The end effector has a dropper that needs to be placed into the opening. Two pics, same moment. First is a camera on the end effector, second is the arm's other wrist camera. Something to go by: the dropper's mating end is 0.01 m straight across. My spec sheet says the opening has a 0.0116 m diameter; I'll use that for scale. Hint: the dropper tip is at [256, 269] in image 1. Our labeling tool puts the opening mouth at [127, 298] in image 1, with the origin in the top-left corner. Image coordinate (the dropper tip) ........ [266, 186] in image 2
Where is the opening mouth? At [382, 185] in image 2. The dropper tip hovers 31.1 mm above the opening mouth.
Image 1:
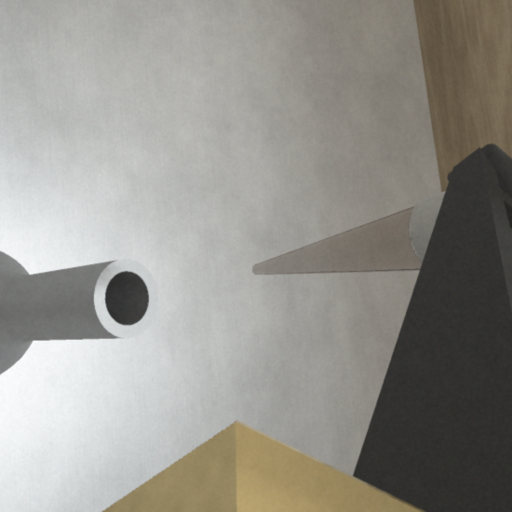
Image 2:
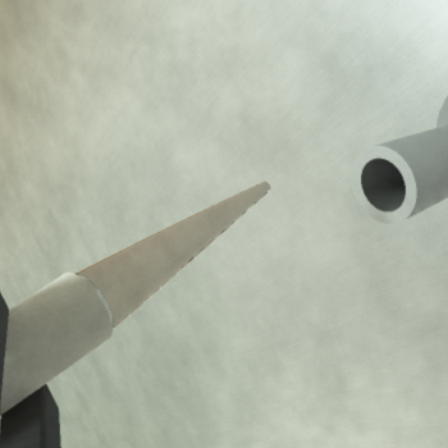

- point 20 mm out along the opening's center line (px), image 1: [188, 292]
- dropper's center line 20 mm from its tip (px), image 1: [326, 256]
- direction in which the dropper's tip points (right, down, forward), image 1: [-0.56, 0.22, 0.80]
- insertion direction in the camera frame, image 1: [-0.69, 0.18, 0.70]
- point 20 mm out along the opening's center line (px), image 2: [332, 205]
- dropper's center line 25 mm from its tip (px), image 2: [174, 247]
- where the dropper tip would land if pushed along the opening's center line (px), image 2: [354, 157]
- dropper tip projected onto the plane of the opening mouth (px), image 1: [156, 281]
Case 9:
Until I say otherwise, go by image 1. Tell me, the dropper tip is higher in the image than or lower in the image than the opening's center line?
higher
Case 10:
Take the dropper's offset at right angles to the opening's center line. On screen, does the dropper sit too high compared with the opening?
Yes
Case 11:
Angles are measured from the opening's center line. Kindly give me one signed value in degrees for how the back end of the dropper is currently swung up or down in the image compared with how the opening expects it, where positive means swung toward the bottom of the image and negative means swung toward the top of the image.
-2°
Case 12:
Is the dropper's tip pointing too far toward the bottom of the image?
Yes
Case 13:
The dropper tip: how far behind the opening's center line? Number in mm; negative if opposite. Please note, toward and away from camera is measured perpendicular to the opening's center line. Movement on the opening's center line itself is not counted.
8.2
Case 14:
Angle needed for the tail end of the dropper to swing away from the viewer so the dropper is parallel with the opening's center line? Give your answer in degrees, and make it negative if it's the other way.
10
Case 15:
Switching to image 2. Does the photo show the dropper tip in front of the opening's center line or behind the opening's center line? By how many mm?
4.5 mm behind
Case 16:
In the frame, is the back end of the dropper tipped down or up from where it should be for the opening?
down
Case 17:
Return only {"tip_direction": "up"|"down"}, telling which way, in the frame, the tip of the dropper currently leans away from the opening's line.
{"tip_direction": "up"}
